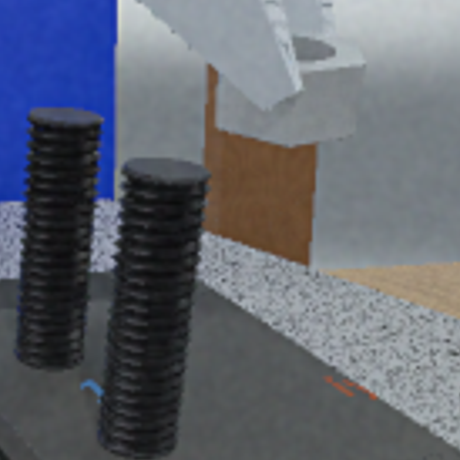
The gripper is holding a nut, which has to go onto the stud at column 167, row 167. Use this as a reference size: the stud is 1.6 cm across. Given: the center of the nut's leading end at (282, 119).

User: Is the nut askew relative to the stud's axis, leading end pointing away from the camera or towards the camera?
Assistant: away
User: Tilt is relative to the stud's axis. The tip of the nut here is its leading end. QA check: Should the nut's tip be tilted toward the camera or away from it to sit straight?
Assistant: The tip should be tilted 9.0° toward the camera.
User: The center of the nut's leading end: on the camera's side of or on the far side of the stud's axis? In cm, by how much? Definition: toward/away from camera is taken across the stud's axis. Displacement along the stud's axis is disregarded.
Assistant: Unclear from this view: probably between 2.00 cm to the far side and 3.10 cm to the far side. I'd look again from closer, or from another side.
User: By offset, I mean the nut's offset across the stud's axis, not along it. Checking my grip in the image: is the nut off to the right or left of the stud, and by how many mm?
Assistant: Right, 19.7 mm
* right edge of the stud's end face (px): (208, 172)
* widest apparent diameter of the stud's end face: 84 px
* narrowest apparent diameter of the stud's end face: 20 px
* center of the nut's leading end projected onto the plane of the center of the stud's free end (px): (278, 146)
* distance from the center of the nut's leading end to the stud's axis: 3.45 cm
